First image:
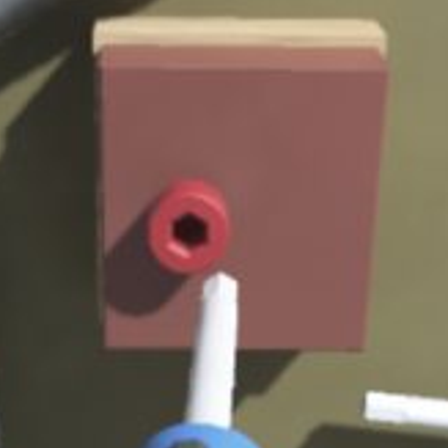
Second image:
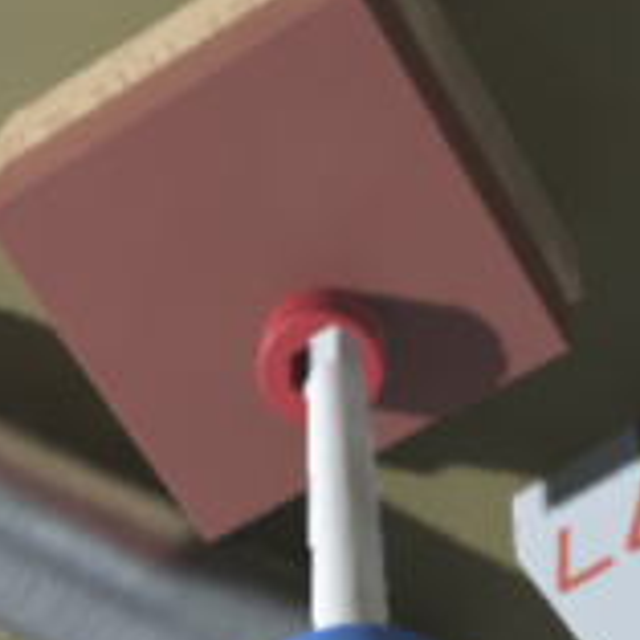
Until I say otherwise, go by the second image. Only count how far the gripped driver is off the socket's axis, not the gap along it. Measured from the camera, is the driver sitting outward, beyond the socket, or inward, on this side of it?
Inward
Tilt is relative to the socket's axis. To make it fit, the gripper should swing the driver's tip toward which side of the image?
Right
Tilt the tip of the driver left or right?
Right
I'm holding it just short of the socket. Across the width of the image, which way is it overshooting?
To the right.
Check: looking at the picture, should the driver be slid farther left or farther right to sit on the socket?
Farther left
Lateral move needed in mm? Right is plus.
-2 mm
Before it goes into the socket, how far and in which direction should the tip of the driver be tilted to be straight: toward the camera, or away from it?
2° away from the camera
